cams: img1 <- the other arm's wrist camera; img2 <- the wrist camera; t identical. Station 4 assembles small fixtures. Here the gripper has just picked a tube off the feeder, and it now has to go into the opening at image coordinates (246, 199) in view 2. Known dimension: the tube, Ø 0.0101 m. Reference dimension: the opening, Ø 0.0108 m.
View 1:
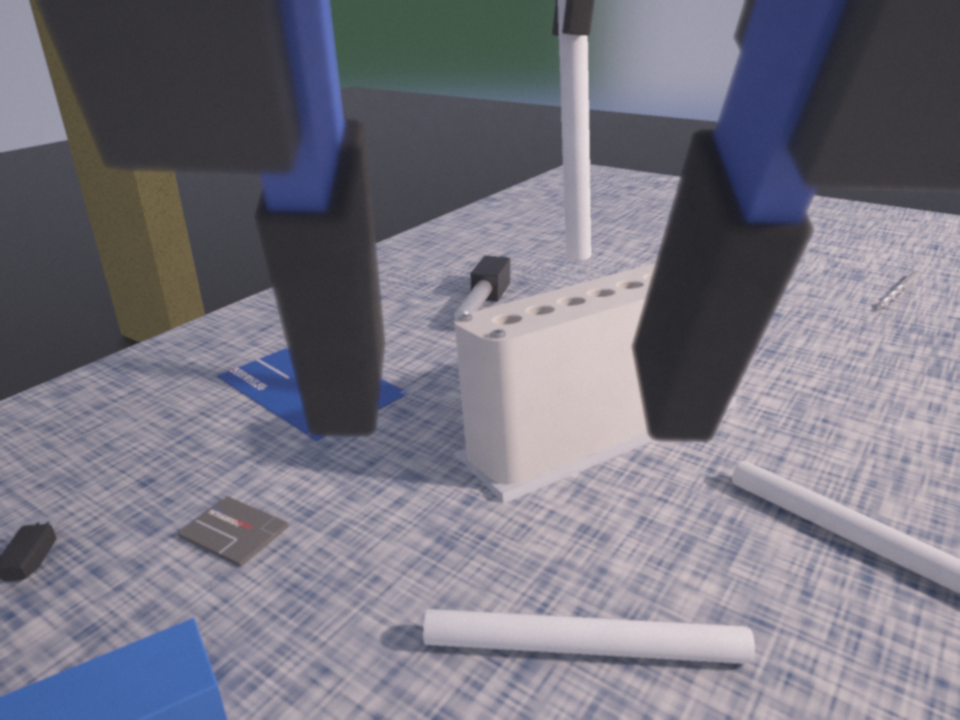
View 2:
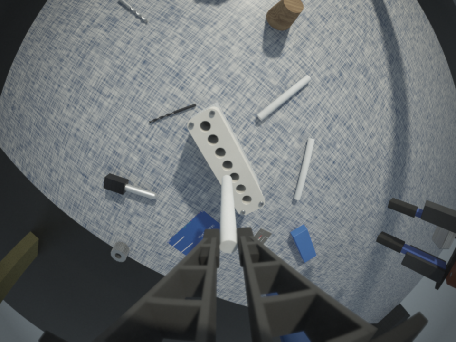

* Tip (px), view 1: (578, 257)
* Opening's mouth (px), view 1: (507, 319)
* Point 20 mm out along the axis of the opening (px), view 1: (504, 268)
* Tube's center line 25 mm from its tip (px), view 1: (576, 195)
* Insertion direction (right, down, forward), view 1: [0.08, 0.92, 0.39]
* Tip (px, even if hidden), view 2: (226, 179)
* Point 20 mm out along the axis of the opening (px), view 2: (249, 209)
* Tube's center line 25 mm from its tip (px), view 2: (227, 190)
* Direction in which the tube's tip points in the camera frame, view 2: [-0.02, -0.35, 0.94]
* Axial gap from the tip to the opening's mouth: 15.4 mm
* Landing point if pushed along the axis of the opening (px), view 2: (226, 173)
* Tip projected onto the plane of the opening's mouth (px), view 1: (579, 293)

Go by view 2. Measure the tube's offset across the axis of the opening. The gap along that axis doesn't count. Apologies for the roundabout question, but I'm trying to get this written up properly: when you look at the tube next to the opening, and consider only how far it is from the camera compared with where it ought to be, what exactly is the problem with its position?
It's too close to the camera

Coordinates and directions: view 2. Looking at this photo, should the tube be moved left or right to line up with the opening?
It should be moved right.

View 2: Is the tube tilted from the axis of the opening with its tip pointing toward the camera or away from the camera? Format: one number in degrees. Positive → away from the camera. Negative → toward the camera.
0

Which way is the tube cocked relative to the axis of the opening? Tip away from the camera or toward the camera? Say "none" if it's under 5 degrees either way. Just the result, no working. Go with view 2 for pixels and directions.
none

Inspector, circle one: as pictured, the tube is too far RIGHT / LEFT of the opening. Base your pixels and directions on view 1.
Right
